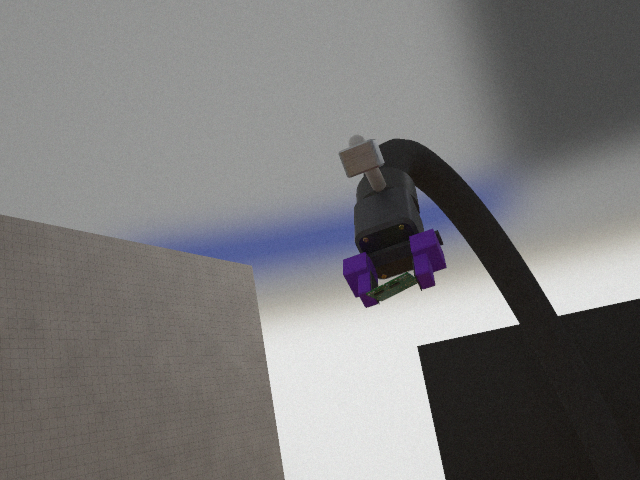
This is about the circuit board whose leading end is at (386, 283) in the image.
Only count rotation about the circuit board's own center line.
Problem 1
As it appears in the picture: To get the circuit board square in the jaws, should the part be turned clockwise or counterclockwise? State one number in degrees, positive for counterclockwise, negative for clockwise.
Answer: -9
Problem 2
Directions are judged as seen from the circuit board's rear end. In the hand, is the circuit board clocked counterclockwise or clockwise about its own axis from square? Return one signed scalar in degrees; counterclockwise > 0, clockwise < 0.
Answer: -9
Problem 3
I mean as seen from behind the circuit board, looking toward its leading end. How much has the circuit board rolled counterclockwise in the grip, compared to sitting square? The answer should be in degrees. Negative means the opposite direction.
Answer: -9
